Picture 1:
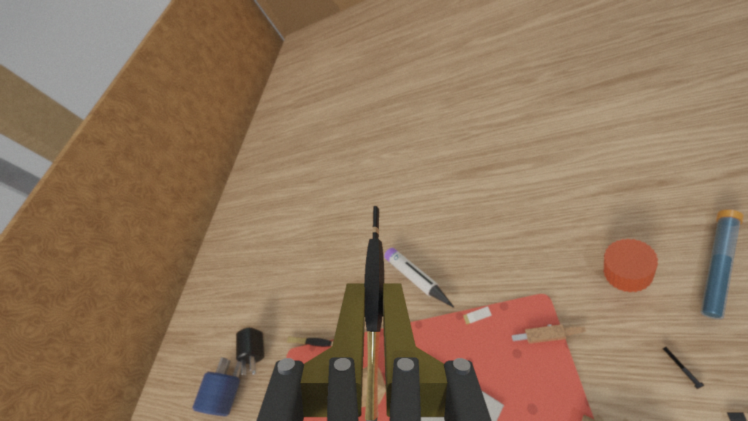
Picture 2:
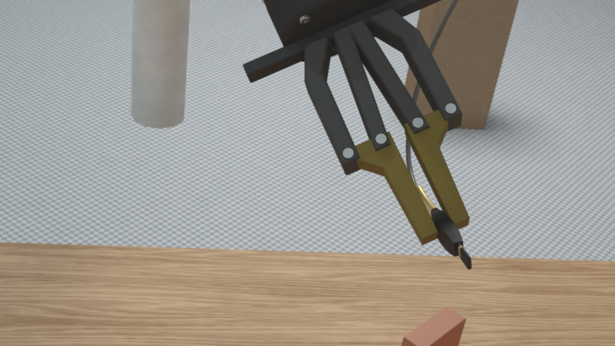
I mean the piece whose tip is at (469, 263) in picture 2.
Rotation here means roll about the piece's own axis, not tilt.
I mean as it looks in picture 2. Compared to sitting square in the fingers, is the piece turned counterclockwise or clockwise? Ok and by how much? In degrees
clockwise, 14.7°
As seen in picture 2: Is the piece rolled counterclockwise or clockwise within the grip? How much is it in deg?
clockwise, 14.7°
